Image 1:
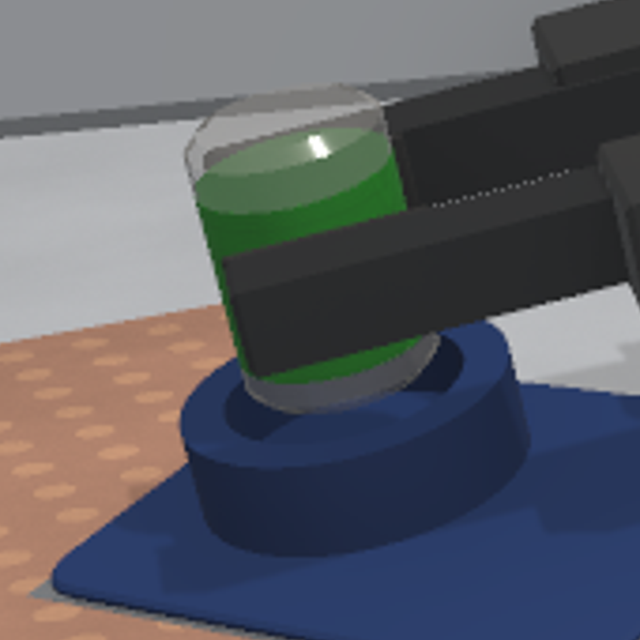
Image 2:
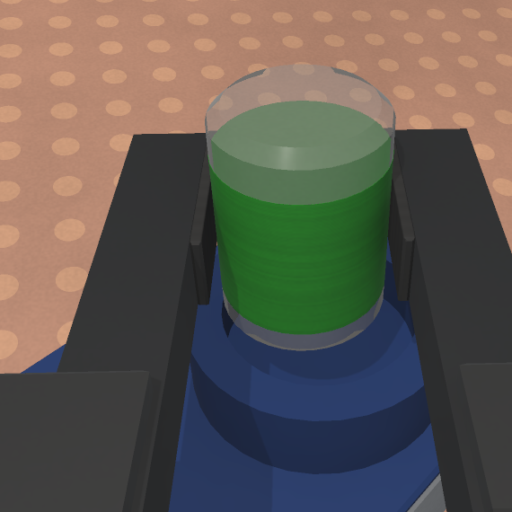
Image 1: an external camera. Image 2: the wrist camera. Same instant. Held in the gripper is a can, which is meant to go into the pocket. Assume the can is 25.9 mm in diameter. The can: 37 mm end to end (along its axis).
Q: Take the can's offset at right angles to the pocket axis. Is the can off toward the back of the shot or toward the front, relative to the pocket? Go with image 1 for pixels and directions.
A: Toward the front
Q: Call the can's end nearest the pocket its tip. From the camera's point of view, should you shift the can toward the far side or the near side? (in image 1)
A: The far side
